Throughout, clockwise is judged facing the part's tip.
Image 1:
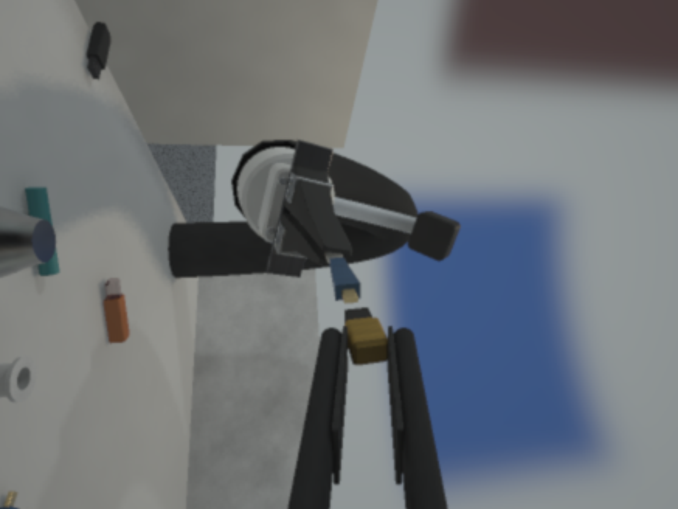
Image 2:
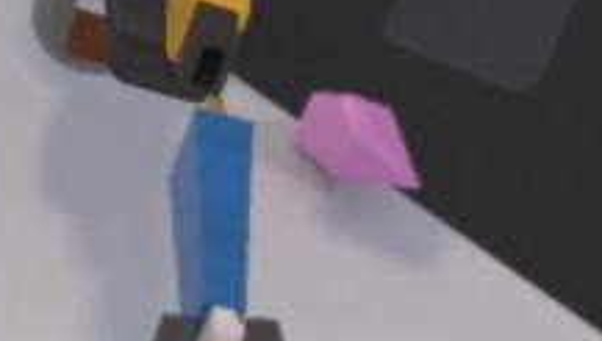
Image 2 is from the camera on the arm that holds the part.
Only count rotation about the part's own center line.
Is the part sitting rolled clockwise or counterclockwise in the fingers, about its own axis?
counterclockwise
